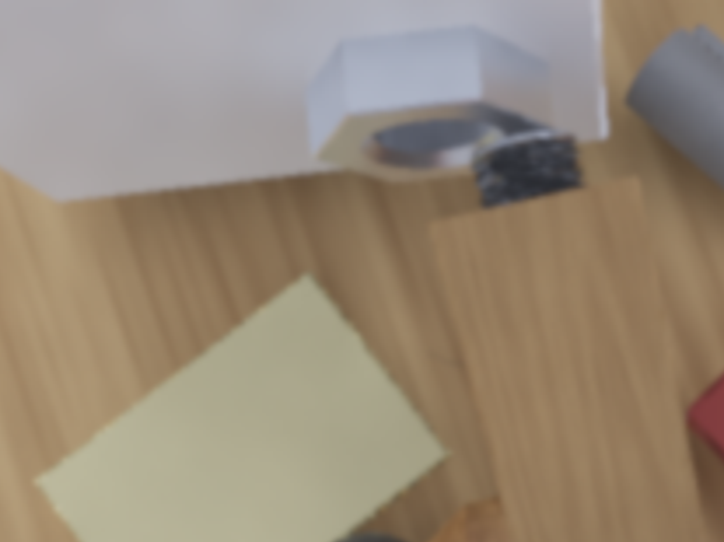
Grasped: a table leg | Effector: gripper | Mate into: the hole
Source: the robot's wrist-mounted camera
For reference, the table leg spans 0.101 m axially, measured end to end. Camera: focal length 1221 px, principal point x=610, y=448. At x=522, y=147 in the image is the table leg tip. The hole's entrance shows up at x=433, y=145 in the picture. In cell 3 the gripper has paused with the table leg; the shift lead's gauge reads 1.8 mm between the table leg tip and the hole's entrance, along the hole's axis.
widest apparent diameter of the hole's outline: 118 px
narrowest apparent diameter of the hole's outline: 40 px
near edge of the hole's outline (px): x=429, y=124
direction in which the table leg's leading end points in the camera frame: [-0.22, -0.98, -0.01]
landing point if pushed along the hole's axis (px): x=521, y=134
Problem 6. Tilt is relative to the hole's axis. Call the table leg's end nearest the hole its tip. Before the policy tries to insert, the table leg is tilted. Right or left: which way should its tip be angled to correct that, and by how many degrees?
Right, 7 degrees
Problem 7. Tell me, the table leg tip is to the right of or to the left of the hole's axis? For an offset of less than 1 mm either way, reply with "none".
right
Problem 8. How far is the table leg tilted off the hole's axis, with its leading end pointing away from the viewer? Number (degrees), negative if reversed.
-5
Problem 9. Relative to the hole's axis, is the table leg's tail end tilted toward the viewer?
no
